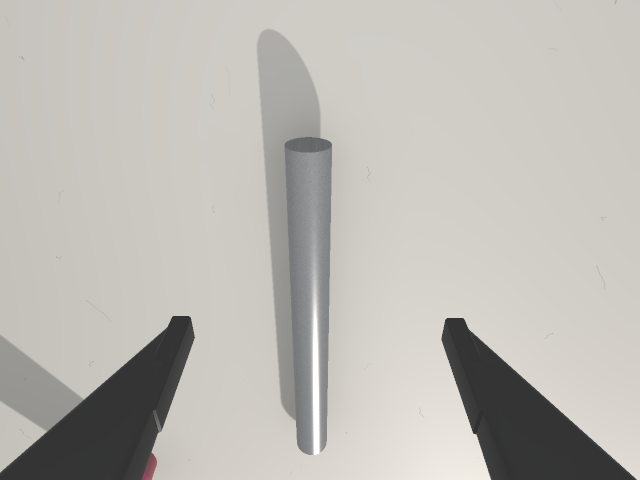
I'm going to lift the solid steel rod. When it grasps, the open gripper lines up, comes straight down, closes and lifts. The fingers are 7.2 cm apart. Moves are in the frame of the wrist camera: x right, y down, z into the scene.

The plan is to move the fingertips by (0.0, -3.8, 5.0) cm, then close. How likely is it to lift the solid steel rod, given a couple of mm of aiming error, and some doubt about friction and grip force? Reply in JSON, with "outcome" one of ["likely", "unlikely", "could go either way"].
{"outcome": "unlikely"}

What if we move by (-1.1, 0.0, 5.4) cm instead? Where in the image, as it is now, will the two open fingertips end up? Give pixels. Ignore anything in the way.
(205, 300) and (378, 301)

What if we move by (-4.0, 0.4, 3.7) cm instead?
(116, 317) and (308, 318)

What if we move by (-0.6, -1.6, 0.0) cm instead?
(172, 273) and (422, 274)

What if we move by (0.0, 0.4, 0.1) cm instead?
(194, 340) and (441, 341)

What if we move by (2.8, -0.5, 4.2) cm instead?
(297, 291) and (482, 292)

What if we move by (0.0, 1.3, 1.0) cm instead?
(203, 363) and (433, 364)

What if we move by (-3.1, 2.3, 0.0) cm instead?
(84, 405) and (334, 406)
